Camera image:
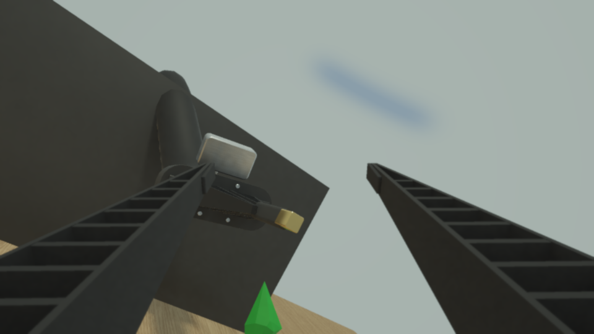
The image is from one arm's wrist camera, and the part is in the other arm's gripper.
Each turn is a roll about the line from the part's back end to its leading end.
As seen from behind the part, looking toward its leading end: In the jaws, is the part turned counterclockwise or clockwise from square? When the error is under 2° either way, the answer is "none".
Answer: counterclockwise

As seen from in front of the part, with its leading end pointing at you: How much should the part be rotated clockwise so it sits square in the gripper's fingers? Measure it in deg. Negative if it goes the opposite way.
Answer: -14

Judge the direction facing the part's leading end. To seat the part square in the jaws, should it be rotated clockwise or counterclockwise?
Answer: counterclockwise
